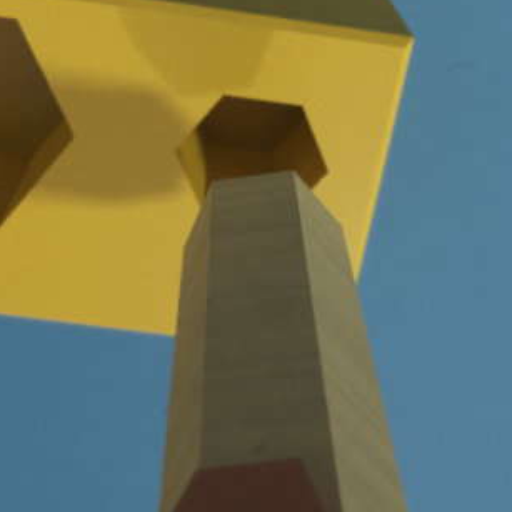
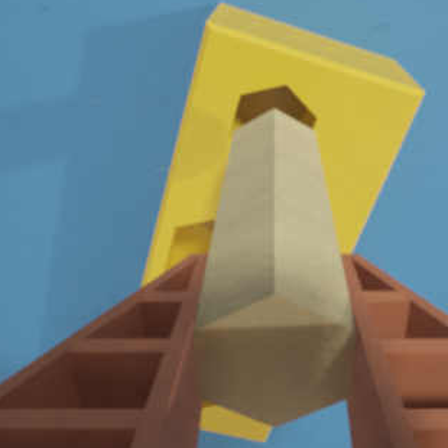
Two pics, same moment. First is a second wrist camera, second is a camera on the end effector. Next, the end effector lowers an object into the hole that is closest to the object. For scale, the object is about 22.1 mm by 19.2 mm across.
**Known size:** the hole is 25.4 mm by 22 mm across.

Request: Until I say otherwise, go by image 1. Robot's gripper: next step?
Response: Twist the object 18° clockwise, as seen from its back end. Then slide it straight in.
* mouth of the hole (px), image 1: (251, 161)
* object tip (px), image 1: (262, 237)
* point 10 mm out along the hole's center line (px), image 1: (253, 194)
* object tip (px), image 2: (274, 152)
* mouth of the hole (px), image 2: (272, 127)
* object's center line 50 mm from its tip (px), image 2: (274, 278)
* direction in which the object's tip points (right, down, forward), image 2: [0.00, -0.45, 0.89]
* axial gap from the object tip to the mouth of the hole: 20 mm
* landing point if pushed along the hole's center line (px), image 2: (274, 124)
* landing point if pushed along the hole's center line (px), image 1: (257, 163)
